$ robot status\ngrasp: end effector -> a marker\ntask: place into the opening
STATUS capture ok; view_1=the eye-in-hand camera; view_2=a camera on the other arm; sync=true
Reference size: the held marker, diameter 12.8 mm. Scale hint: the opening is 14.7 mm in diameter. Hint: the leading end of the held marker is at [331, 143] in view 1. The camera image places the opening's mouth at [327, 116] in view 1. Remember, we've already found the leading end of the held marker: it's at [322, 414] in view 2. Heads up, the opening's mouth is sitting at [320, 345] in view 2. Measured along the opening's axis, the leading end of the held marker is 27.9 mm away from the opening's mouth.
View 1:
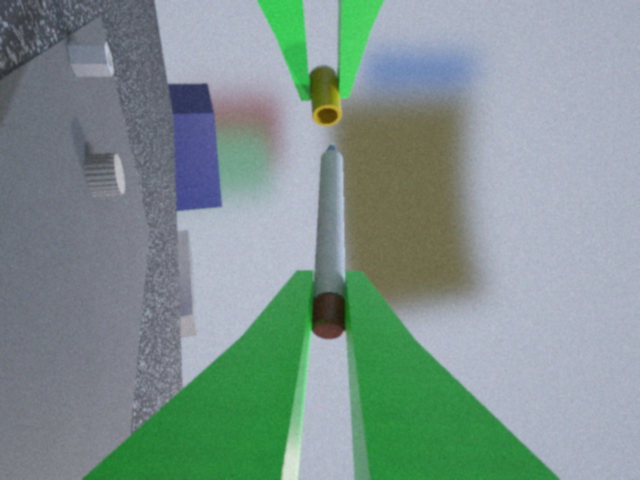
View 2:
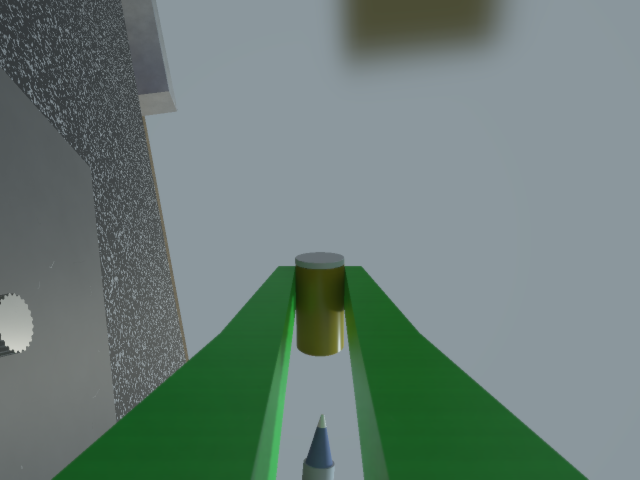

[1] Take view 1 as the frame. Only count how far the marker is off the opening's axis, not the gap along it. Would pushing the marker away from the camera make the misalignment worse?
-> No
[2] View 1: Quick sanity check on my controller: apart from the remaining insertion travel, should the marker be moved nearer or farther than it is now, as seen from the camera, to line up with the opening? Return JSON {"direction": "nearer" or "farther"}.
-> {"direction": "farther"}
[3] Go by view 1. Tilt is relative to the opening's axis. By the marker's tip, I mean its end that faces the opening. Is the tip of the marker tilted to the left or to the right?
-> The tip is tilted to the right.
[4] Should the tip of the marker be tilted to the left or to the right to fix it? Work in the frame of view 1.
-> The tip should be tilted to the left.
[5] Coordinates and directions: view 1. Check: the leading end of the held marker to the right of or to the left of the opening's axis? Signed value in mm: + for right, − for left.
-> 1.2
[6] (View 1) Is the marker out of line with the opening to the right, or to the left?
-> right
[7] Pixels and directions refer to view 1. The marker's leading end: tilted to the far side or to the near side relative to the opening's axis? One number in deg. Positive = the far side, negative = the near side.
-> 19
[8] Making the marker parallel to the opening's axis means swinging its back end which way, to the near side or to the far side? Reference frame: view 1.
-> far side
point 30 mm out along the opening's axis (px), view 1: [330, 151]
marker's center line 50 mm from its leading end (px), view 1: [330, 192]
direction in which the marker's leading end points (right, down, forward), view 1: [0.03, -0.70, 0.72]
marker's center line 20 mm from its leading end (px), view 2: [318, 466]
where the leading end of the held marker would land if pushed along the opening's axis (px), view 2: [322, 351]
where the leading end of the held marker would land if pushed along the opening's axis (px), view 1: [328, 109]
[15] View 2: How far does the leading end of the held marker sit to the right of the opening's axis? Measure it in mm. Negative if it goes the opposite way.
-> 0.9
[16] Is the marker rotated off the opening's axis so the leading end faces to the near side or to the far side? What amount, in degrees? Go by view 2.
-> far side, 19 degrees
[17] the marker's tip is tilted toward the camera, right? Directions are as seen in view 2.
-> no
